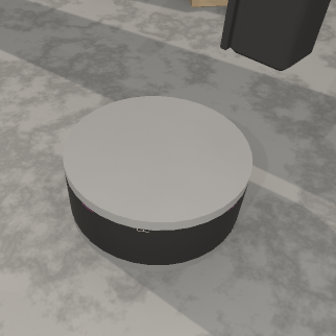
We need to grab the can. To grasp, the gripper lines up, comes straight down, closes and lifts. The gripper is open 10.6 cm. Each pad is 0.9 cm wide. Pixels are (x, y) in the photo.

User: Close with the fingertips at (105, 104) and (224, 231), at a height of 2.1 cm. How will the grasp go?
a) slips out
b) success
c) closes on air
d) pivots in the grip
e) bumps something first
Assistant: b
